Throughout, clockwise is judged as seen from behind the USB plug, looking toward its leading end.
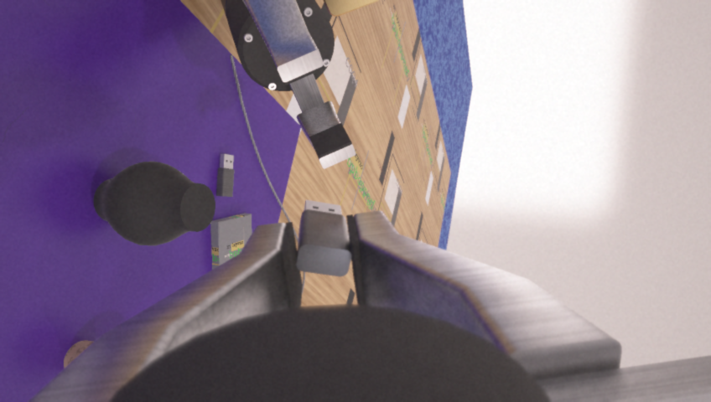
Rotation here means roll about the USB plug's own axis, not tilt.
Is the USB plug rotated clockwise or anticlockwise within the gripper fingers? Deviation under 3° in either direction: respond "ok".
Clockwise

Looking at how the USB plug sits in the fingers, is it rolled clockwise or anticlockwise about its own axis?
Clockwise
